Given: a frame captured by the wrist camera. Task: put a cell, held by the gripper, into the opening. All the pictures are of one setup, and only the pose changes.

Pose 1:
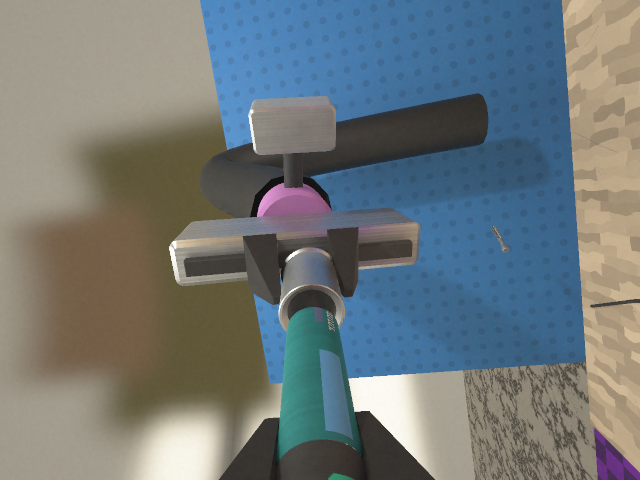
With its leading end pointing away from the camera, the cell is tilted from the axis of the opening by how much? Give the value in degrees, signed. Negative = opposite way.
0.0

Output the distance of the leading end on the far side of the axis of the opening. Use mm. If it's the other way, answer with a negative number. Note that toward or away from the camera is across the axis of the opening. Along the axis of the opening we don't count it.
0.0
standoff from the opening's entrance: 9.9 mm

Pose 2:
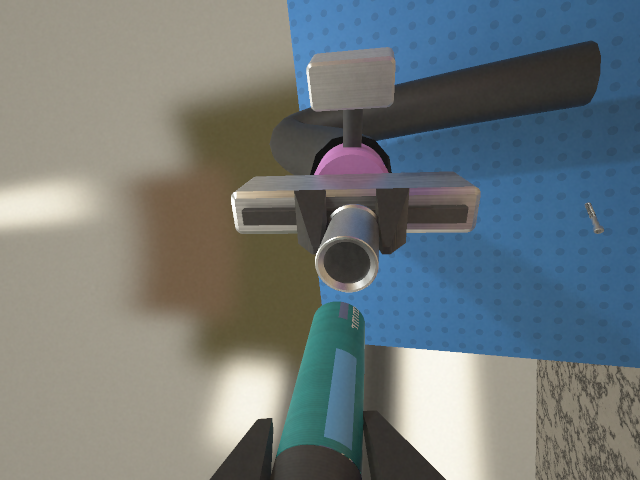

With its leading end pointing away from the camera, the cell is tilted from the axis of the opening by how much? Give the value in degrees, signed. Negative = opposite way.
1.7

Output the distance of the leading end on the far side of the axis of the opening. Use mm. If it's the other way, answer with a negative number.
10.7
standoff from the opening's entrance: 22.6 mm

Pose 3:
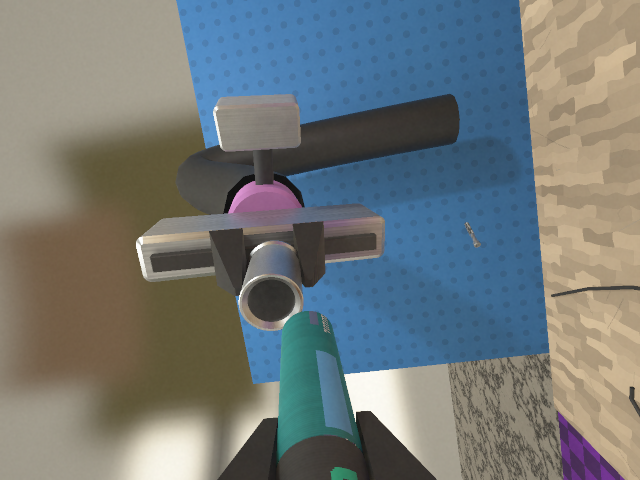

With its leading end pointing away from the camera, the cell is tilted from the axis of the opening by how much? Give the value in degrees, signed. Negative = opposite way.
2.3

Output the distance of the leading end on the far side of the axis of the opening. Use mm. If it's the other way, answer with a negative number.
3.1
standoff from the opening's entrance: 16.5 mm

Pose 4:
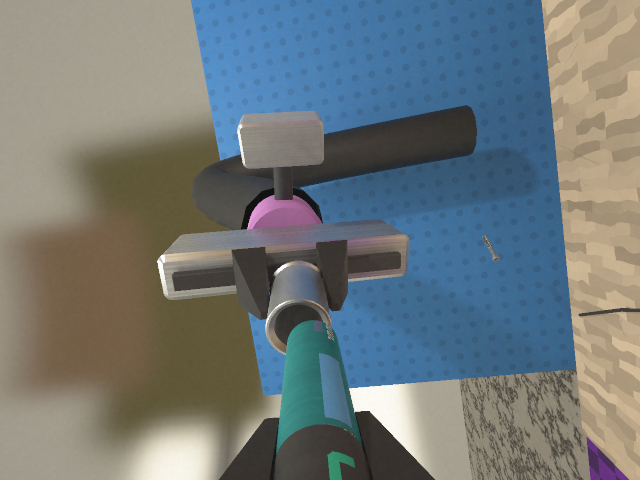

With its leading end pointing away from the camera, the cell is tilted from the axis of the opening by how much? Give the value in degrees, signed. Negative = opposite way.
7.5

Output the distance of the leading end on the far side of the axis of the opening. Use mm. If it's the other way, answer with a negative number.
0.7
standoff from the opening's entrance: 8.7 mm

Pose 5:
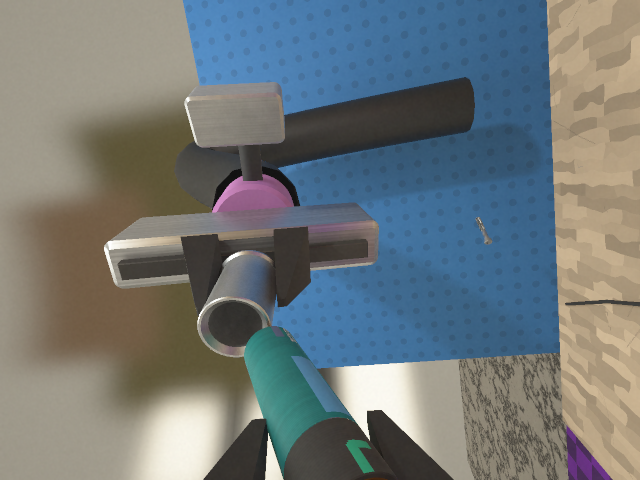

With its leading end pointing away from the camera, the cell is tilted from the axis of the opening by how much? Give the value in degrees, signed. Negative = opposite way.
17.4

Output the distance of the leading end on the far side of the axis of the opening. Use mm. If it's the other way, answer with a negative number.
3.9
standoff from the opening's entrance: 3.4 mm
